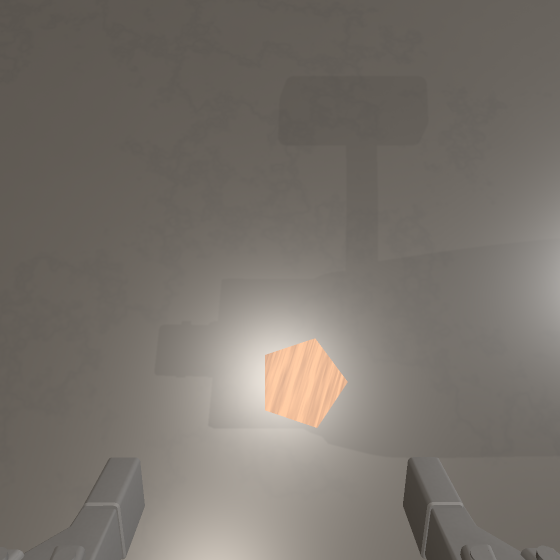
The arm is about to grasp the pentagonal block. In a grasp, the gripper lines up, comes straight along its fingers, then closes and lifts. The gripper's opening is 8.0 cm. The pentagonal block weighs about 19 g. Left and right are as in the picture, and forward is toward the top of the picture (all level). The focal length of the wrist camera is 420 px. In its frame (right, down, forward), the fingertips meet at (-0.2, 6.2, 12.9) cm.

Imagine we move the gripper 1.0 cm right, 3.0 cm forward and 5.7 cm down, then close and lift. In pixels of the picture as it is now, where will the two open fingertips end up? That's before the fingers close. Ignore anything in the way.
(209, 381) and (385, 381)

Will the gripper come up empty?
No

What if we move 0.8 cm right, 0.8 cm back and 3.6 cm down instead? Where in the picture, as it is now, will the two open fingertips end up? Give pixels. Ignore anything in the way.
(190, 483) and (398, 482)
